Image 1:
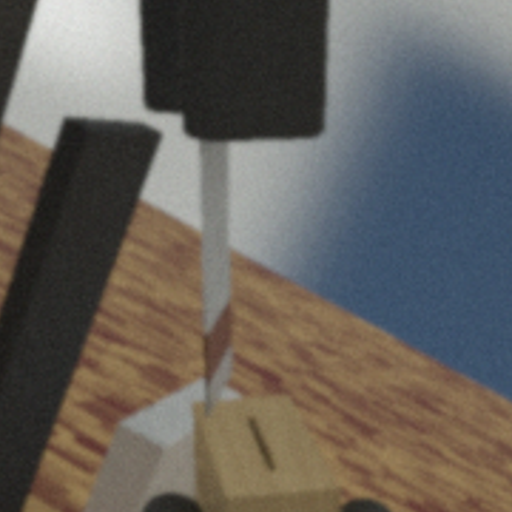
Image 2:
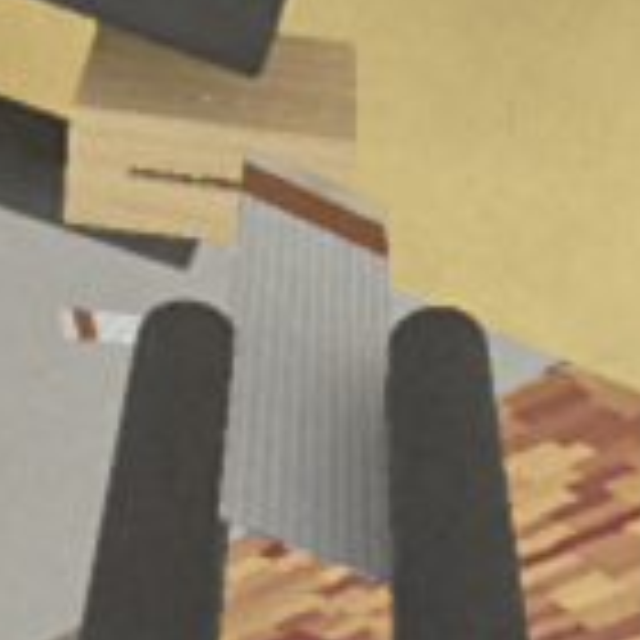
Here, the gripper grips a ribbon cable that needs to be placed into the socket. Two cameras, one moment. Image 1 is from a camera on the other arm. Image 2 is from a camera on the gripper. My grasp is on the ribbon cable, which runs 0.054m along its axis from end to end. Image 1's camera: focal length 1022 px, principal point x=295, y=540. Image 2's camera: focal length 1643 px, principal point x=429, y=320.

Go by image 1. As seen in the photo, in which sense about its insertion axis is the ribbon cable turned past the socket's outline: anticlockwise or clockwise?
clockwise
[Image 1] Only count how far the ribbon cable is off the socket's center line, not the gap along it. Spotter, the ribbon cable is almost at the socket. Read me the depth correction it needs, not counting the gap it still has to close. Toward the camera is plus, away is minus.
+9.2 mm
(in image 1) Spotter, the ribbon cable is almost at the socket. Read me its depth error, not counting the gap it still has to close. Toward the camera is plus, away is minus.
-9.2 mm
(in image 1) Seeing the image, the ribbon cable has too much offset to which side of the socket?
The left
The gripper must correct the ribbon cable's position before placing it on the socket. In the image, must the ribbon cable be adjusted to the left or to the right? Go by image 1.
To the right
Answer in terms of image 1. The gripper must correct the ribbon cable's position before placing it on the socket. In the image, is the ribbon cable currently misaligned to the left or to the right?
To the left
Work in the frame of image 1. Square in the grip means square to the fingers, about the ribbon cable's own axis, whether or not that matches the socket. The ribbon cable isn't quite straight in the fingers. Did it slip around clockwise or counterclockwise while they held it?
It slipped around clockwise, 26 degrees.
